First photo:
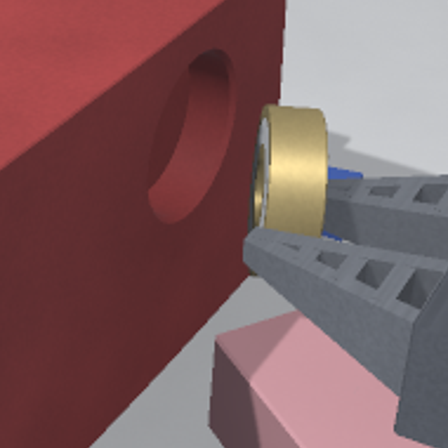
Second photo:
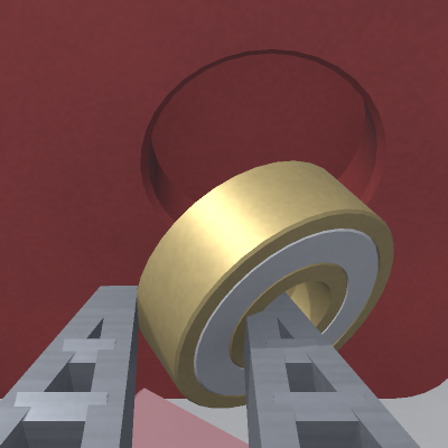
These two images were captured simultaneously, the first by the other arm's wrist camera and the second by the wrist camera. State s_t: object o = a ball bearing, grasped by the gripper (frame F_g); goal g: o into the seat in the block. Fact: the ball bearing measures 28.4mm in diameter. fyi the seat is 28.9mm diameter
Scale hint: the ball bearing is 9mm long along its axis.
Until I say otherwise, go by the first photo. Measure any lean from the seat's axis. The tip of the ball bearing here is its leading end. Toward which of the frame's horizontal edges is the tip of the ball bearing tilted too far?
Toward the bottom edge
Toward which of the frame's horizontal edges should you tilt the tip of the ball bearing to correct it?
Toward the top edge
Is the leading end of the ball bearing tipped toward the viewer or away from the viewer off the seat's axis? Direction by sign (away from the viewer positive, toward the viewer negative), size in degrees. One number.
-26.9
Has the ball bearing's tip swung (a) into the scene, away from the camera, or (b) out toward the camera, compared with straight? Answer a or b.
b
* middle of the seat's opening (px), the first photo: [194, 136]
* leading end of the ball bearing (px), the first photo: [258, 190]
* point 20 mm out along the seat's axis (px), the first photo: [301, 169]
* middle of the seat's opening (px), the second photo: [262, 167]
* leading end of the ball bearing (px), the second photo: [245, 267]
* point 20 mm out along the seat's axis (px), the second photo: [276, 272]
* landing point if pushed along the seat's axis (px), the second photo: [239, 197]
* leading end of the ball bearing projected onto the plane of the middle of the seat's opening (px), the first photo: [185, 167]
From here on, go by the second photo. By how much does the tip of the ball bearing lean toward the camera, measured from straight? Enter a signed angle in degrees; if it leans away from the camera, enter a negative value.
9.2°
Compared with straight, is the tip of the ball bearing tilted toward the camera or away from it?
The tip is tilted 9.2° toward the camera.
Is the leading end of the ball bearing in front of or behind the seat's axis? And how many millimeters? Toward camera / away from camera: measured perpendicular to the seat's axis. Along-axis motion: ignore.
behind, 4.2 mm
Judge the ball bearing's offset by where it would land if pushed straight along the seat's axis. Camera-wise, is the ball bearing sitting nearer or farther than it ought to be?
farther
